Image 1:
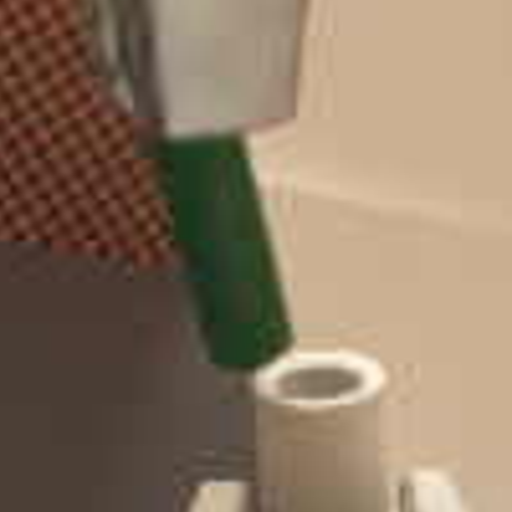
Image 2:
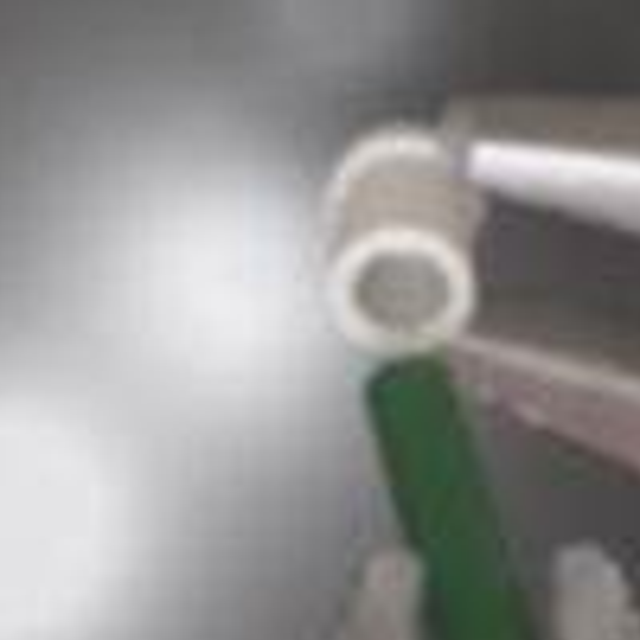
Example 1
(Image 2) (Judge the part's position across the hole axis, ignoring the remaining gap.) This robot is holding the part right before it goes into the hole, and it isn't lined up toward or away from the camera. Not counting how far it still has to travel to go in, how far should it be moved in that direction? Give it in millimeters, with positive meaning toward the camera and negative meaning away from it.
+7.1 mm

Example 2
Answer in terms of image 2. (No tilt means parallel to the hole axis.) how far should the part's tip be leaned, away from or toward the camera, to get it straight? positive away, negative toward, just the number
+12.6°

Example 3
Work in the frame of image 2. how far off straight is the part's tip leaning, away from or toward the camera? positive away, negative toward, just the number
-12.6°

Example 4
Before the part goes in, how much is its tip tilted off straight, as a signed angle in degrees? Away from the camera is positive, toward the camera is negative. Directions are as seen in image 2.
-12.6°

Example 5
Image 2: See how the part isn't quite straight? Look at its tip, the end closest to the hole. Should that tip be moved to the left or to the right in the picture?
Right

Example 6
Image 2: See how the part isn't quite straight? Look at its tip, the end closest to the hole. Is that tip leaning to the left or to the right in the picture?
Left

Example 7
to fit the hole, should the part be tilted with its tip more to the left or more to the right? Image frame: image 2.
right
